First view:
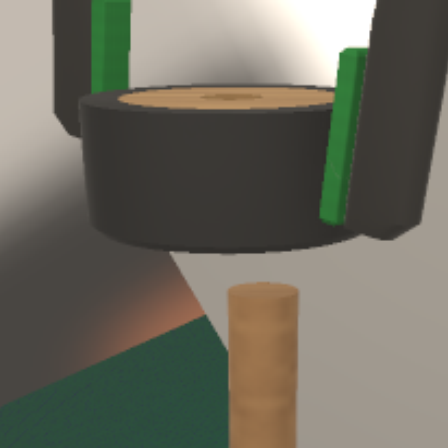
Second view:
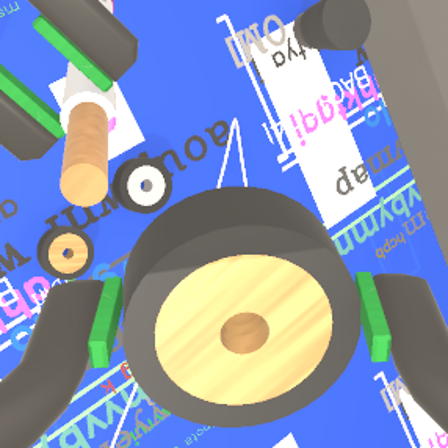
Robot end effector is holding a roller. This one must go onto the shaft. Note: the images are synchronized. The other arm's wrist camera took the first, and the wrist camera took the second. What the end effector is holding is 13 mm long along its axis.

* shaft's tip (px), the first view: (263, 290)
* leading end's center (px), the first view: (233, 222)
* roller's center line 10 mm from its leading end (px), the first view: (232, 125)
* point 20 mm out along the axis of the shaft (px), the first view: (263, 40)
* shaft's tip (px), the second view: (84, 185)
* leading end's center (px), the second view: (232, 283)
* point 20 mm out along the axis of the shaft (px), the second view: (79, 261)
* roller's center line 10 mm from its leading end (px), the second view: (242, 321)
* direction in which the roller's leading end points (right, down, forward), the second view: [-0.15, -0.44, 0.89]
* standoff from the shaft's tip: 2 mm
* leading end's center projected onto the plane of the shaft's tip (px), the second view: (231, 277)
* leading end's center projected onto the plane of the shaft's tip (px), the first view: (233, 237)
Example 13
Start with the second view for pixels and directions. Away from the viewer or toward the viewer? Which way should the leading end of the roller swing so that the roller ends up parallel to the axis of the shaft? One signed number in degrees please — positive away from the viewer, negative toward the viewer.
-2
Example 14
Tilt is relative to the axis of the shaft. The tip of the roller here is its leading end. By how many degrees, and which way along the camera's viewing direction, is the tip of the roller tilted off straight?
2° away from the camera
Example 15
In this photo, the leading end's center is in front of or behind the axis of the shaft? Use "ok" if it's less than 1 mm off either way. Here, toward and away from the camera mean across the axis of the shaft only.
behind
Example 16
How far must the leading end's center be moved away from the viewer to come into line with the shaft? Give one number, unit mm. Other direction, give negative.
-18
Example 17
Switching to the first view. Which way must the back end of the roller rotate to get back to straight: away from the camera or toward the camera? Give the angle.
Away from the camera, 2°
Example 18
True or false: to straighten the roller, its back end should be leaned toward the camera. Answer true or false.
false
